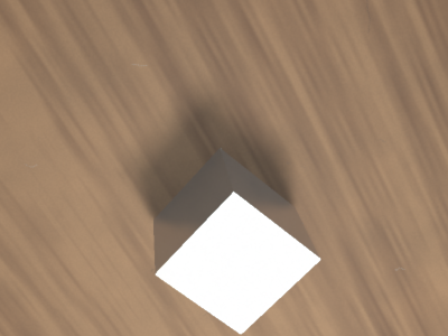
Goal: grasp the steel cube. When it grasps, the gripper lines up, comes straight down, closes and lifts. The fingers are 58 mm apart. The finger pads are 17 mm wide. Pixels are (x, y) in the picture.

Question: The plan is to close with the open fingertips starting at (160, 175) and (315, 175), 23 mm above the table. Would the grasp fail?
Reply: Yes
